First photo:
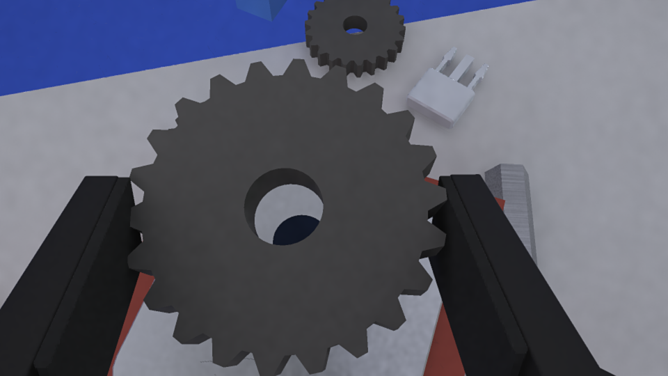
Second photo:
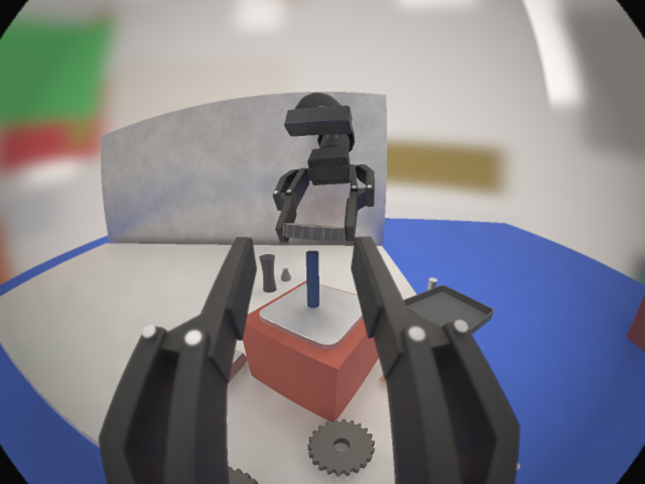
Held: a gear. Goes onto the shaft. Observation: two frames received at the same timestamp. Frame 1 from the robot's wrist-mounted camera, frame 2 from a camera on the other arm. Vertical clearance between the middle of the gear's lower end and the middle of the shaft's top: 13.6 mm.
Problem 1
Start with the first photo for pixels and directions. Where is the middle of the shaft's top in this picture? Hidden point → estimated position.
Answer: (301, 241)

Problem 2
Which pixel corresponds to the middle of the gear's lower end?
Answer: (290, 219)

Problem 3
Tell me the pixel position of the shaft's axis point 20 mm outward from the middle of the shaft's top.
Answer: (295, 200)

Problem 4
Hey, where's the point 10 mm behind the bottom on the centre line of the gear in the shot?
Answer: (283, 206)

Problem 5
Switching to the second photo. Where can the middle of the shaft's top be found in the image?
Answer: (312, 252)

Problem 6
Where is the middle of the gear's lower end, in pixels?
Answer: (313, 237)

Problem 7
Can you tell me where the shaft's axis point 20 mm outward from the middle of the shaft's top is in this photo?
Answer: (312, 230)

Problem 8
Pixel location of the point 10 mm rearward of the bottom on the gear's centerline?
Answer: (314, 226)

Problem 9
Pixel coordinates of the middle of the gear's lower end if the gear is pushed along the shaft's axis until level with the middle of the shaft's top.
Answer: (314, 252)

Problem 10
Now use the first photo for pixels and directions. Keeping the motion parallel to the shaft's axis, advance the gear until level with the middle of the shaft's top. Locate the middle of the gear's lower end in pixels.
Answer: (295, 244)

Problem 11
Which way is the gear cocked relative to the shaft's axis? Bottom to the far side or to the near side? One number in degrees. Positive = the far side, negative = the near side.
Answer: 10

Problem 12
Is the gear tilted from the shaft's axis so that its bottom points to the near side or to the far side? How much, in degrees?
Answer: 10° to the far side

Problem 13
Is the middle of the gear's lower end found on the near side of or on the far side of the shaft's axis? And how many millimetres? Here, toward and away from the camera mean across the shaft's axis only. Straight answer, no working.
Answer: 1 mm to the near side

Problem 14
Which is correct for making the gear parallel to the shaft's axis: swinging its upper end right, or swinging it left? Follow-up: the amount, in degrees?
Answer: 4° right

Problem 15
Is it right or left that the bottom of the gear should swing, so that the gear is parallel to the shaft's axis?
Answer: left

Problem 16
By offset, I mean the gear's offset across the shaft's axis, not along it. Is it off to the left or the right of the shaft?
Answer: left
